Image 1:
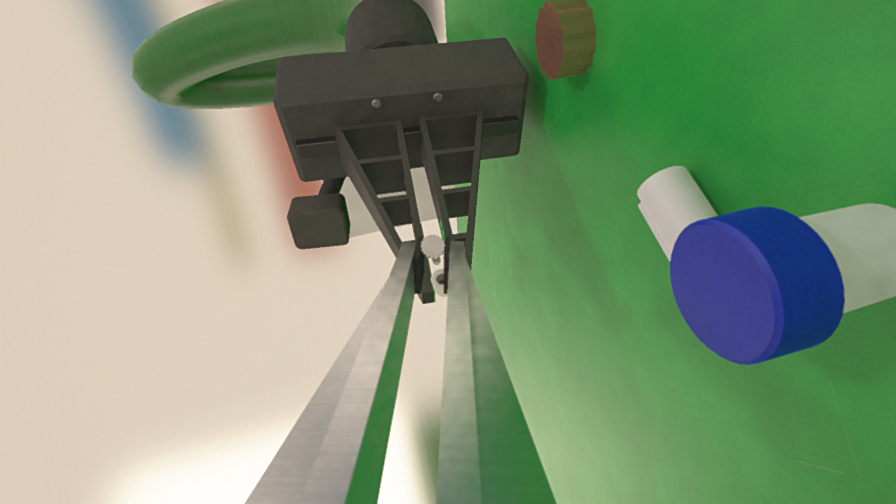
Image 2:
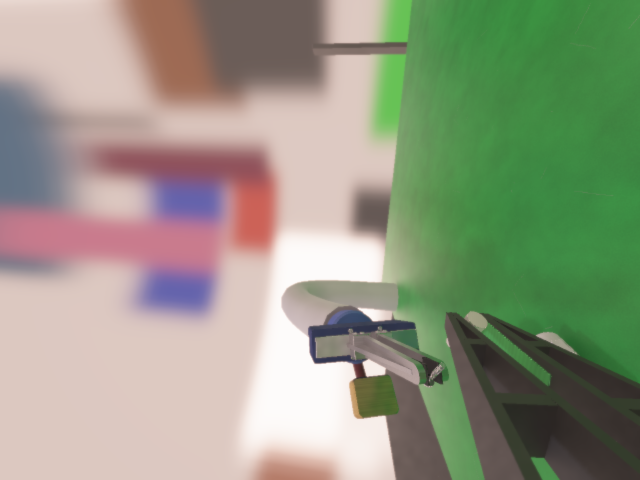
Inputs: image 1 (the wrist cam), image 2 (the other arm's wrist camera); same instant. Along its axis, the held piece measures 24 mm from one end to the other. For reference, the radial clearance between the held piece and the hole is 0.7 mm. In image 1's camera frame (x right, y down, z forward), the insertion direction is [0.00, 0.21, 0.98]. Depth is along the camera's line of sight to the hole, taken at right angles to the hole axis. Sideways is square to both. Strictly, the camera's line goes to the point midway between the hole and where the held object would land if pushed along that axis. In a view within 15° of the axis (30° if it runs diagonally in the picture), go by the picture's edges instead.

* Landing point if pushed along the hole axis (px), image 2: (456, 351)
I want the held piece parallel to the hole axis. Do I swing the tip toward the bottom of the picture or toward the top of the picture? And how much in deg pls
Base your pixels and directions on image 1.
0.0°
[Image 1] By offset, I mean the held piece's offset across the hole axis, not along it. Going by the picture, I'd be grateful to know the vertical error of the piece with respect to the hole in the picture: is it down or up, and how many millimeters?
Up, 3.8 mm
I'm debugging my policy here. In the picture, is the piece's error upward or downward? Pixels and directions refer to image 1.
Upward
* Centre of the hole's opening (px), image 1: (442, 278)
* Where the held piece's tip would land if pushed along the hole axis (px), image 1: (438, 269)
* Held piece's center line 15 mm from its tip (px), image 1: (434, 252)
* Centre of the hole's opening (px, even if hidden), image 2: (454, 344)
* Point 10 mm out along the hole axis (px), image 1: (441, 274)
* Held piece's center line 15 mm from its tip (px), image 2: (432, 375)
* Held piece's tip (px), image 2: (443, 365)
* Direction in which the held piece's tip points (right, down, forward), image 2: [0.08, -0.76, -0.64]
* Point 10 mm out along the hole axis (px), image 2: (446, 352)
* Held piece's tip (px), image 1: (436, 261)
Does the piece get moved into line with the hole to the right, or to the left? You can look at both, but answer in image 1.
right
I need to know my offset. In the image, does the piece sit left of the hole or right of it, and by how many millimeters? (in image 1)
Left of it, 1.4 mm
